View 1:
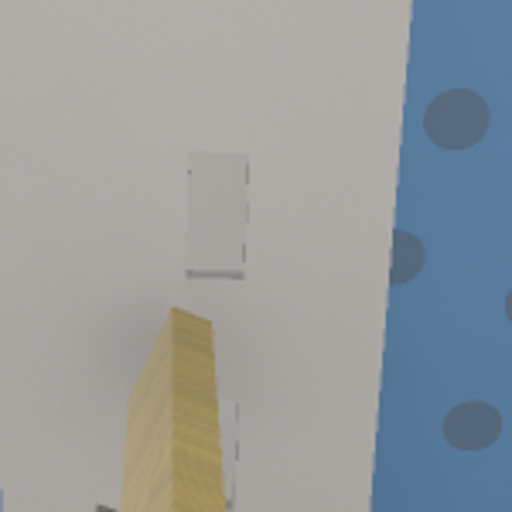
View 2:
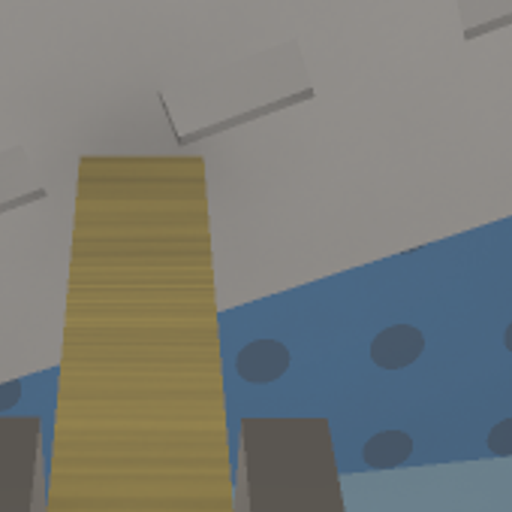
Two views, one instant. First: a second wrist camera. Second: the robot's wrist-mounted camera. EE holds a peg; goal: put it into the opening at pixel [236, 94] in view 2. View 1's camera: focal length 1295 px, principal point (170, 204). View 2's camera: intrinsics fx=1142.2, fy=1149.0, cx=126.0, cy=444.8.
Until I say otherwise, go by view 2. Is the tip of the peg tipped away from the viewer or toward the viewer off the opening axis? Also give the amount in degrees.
away, 1°

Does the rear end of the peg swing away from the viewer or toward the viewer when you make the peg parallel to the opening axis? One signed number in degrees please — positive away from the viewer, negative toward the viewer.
1

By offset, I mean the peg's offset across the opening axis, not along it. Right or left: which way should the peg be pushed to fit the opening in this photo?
It should be pushed to the right.

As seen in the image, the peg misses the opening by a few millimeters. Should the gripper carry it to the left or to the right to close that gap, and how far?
To the right, 11 mm
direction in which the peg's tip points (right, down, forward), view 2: [0.01, -0.65, 0.76]

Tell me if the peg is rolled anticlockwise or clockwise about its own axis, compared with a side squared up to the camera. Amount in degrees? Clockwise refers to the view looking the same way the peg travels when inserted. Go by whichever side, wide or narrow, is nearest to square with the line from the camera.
0°
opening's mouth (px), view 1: (208, 456)

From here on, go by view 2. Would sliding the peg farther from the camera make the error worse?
Yes

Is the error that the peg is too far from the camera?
Yes
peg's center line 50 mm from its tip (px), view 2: (140, 477)
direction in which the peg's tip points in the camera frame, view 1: [0.00, -0.33, 0.94]
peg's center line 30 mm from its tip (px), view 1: (169, 496)
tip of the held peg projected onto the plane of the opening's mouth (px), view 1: (169, 360)
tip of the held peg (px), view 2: (141, 177)
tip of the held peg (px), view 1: (169, 361)

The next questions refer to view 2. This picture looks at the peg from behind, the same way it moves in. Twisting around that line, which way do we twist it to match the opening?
Counterclockwise.

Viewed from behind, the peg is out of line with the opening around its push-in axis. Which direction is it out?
Clockwise
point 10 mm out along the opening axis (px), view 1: (208, 500)
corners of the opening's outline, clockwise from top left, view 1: (182, 399), (238, 401), (234, 511), (179, 509)
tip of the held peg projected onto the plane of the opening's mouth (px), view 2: (141, 175)
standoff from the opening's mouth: 0 mm
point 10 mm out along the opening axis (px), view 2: (243, 138)
